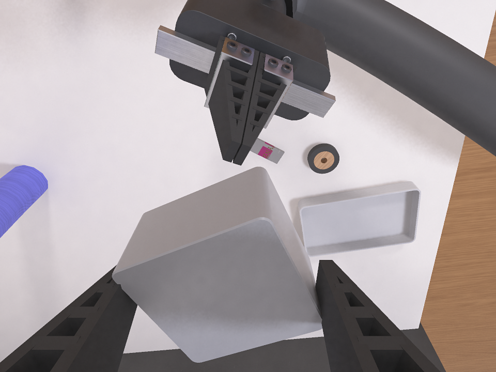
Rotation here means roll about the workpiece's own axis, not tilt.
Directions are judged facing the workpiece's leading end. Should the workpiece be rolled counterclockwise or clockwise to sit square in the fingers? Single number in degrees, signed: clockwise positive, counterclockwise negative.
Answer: -25
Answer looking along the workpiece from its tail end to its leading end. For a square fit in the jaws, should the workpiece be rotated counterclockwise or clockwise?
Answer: Clockwise
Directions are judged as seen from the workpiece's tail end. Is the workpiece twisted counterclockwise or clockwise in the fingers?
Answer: Counterclockwise
